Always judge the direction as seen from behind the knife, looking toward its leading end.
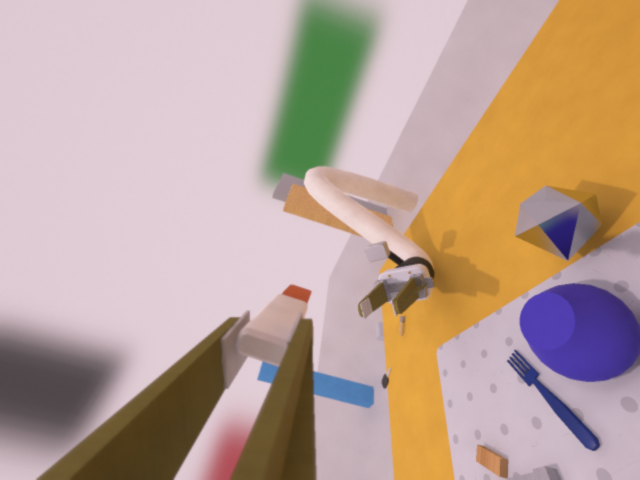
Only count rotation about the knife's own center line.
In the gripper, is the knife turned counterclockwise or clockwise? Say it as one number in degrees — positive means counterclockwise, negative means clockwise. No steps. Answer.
-18
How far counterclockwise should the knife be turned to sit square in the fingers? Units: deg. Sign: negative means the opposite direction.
18
